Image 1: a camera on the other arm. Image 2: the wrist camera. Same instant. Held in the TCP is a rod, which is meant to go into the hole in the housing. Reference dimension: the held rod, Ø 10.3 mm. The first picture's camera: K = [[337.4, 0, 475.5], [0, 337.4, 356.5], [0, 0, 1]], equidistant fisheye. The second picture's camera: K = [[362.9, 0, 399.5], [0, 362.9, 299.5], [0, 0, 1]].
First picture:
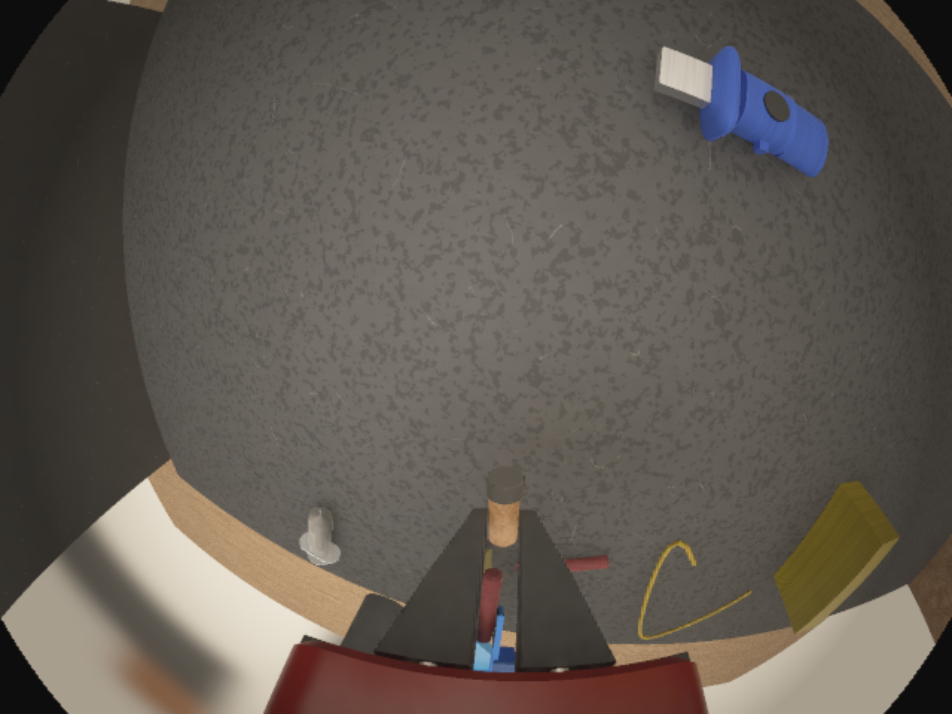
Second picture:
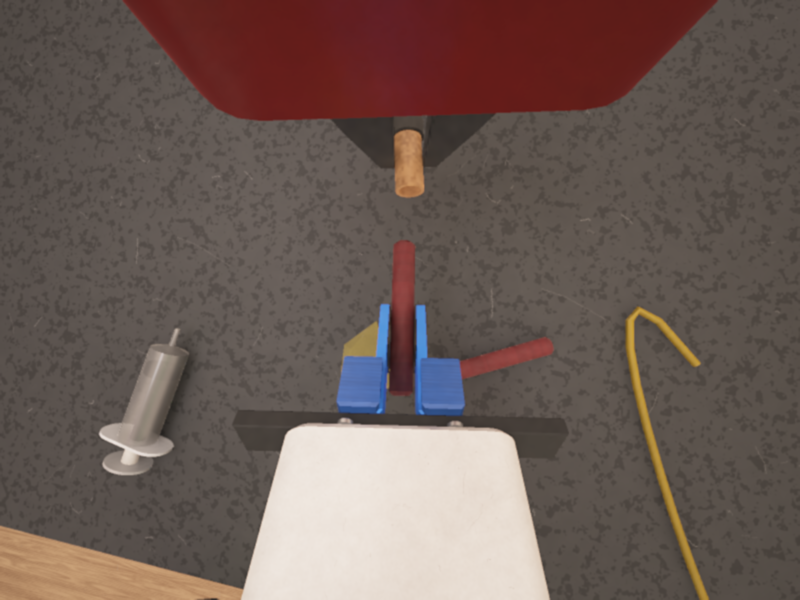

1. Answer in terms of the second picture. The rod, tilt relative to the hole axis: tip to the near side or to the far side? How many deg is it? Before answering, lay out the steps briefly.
If it were straight, the rod would be seen about 72° from end-on
It's seen about 65° from end-on
Its tail end leans 72 - 65 = 7° to the near side, so its tip points to the far side
Answer: 7 degrees to the far side
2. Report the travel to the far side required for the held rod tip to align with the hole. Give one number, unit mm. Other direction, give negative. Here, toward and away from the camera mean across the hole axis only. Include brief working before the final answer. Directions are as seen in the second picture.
The second picture: tip at (404,242), hole at (409,191)
The first picture: tip at (493,572), hole at (502,536)
Let g be the gap along the axis, d the offset away from the second picture's camera, and s the offset to the right in the second picture
s ≈ -3.7 mm
In the second picture it looks 23.2 mm out along the axis: 0.9 g + 0.44 d = 23.2
In the first picture it looks 20.4 mm out along the axis: 0.69 g - 0.72 d + 0.03 s = 20.4
Solving: g = 27.0 mm, d = -2.6 mm
Answer: 2.6
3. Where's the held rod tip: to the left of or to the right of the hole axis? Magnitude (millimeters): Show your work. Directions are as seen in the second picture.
Tip at (404,242), hole at (409,191)
Gap along the axis ≈ 27.1 mm
Pushed straight in, it lands at (402,189)
Its miss has a component of 7.7 px left
Scale that way ≈ 2.06 px/mm
Offset = 7.7 / 2.06 = 3.7 mm
Answer: 3.7 mm left
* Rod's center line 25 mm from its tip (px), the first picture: (489,600)
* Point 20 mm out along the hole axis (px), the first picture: (501,561)
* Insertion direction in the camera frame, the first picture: [-0.01, -0.96, -0.28]
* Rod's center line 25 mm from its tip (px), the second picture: (403,293)
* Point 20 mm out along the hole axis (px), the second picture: (411,230)
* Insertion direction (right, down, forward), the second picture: [-0.04, -0.99, 0.16]
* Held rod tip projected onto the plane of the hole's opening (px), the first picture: (494,539)
